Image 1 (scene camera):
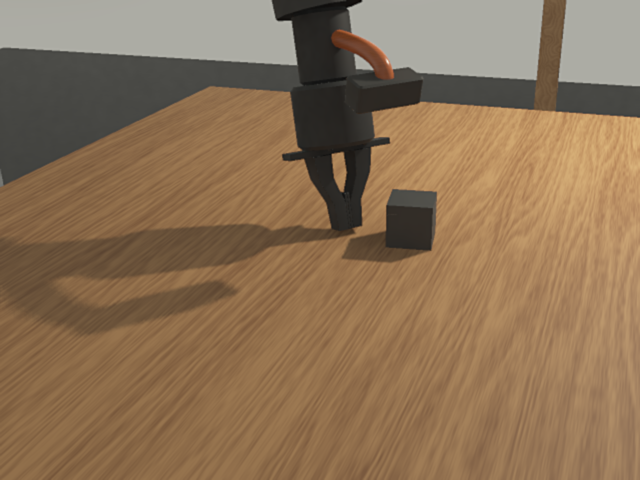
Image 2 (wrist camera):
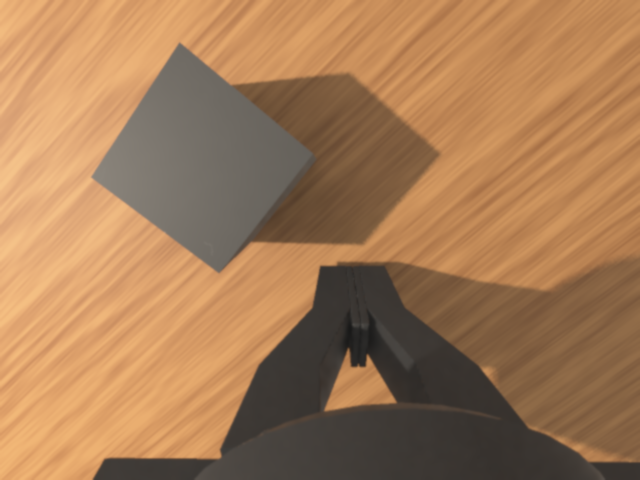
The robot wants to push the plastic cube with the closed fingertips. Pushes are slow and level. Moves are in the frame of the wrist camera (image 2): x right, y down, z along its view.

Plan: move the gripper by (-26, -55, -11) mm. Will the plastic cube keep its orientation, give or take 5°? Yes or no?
No
